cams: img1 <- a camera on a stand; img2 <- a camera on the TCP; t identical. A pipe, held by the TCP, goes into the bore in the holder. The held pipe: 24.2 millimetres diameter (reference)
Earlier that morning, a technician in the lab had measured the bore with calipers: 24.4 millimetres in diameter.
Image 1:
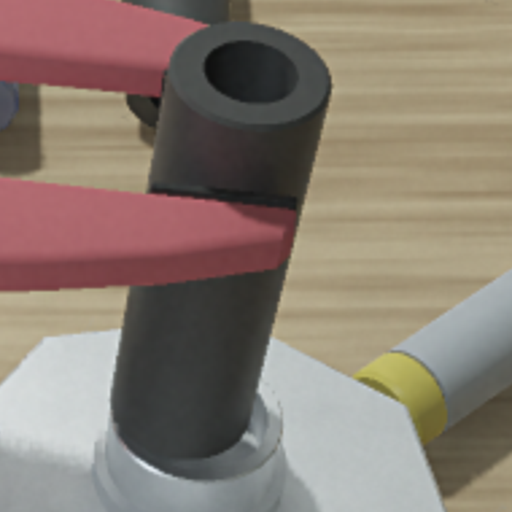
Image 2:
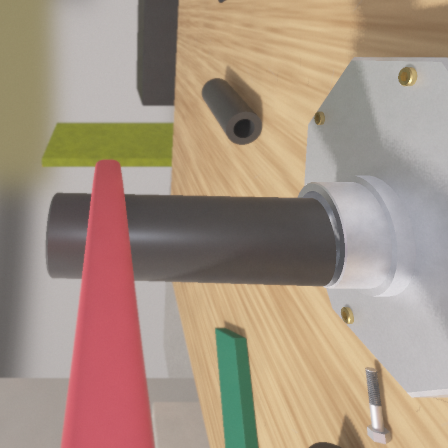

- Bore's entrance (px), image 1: (196,414)
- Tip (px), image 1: (180,404)
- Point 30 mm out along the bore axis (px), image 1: (214,295)
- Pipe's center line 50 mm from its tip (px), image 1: (224,197)
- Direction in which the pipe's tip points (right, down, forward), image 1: [-0.04, 0.69, 0.72]
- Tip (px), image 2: (314,240)
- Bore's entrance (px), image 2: (316,233)
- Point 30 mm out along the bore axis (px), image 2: (214,233)
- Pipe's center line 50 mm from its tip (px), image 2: (140,236)
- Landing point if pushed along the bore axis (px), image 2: (321,240)
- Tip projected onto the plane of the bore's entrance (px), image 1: (179,411)
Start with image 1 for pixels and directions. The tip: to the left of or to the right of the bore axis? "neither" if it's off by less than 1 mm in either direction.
Left
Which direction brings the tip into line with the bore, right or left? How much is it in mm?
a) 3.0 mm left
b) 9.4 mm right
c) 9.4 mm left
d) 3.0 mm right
d
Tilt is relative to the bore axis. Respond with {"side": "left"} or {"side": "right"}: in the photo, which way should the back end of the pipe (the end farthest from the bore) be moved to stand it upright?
{"side": "left"}
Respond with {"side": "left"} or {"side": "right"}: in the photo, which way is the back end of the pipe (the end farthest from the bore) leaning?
{"side": "right"}
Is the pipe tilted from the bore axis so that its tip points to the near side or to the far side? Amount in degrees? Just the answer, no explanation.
Near side, 1°
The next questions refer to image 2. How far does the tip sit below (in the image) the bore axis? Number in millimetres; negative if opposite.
+2.1
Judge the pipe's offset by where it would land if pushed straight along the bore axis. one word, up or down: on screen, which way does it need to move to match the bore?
up
